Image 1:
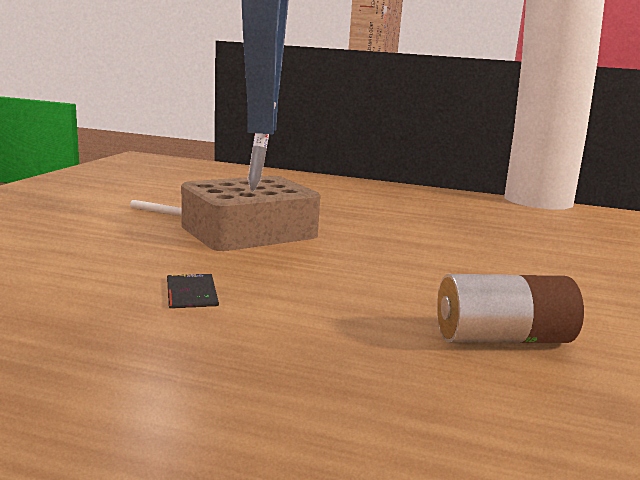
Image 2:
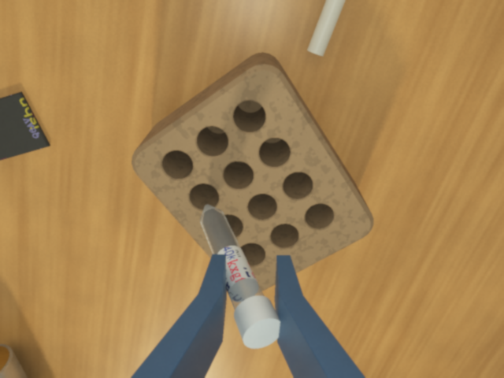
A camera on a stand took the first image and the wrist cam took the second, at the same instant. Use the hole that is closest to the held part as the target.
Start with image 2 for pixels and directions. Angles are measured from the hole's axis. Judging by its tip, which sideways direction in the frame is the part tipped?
Left

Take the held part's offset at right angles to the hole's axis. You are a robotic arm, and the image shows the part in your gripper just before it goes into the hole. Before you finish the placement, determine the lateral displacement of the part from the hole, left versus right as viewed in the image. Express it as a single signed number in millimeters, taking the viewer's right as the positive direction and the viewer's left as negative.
+2.0 mm

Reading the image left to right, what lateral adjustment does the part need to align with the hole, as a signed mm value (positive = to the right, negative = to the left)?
-2.0 mm

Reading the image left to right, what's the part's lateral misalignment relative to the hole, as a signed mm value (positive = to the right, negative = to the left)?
+2.0 mm

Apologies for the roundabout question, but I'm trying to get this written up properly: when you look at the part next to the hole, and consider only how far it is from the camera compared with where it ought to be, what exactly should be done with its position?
Move it closer to the camera

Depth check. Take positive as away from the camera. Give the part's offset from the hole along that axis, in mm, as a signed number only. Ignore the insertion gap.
+2.7
